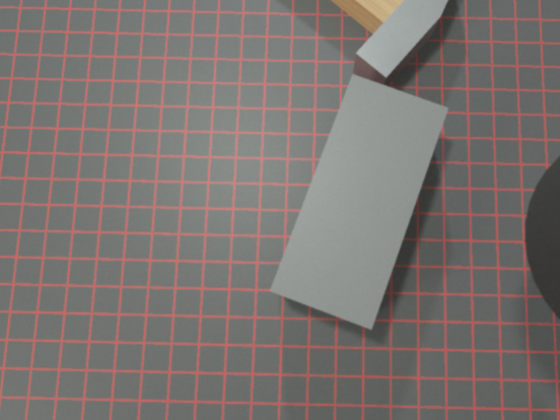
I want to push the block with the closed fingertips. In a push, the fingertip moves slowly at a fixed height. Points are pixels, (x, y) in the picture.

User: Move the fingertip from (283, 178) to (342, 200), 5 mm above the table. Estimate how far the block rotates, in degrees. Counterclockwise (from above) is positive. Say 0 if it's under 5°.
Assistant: 0
